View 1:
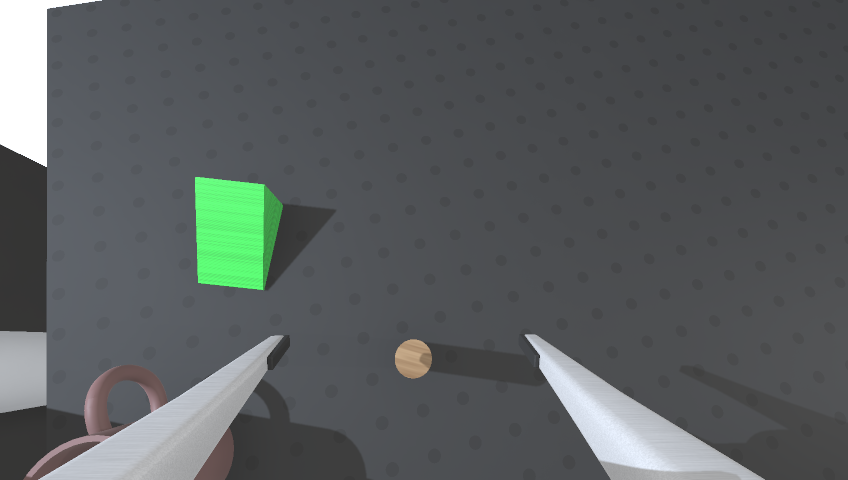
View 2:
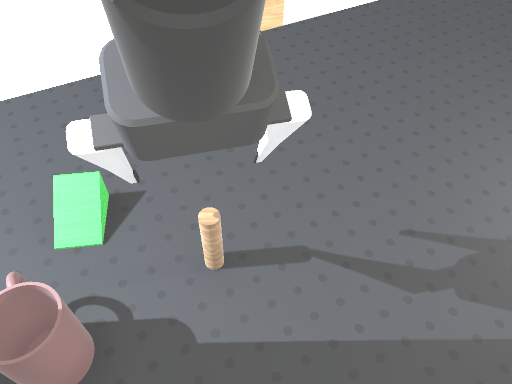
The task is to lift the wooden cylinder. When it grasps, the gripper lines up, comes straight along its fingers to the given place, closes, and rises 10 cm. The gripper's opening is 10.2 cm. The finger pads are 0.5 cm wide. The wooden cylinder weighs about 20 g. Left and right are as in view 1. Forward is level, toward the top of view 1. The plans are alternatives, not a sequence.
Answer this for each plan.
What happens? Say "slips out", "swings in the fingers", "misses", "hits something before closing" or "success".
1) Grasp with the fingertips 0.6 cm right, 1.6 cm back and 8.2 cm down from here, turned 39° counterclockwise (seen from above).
success
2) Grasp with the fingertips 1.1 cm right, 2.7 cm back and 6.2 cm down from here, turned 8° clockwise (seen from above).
misses
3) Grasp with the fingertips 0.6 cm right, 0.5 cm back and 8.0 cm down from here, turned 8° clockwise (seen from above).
success
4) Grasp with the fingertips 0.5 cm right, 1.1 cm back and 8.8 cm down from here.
success
